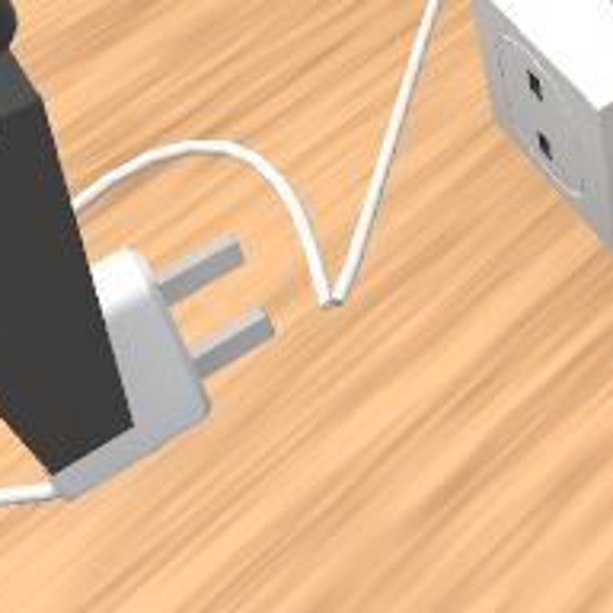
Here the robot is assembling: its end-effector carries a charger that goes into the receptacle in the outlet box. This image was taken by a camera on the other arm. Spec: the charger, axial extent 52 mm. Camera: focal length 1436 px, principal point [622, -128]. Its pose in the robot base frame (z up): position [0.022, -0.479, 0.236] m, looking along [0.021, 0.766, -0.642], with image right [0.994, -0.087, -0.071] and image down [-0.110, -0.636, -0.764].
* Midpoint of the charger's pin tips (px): [254, 284]
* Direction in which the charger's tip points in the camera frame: [0.80, -0.41, 0.44]
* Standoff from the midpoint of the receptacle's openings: 74.7 mm
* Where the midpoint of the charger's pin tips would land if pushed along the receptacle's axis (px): [539, 113]

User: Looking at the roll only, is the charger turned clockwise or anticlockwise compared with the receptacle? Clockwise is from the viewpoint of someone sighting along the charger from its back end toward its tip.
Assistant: Anticlockwise

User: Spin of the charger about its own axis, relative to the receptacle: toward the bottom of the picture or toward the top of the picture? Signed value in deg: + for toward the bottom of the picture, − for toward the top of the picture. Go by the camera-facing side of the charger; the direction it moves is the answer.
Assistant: -12

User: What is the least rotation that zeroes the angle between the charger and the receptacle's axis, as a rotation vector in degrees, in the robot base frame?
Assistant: [1, -1, 0]

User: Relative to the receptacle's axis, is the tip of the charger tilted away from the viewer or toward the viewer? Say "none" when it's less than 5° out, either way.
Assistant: none

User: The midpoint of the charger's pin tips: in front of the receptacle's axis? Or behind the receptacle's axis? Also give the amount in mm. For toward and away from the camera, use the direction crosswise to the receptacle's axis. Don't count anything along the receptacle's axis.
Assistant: Can't tell exactly from this view: somewhere between 10.0 mm in front and 2.0 mm behind. I'd look again from closer, or from another side.
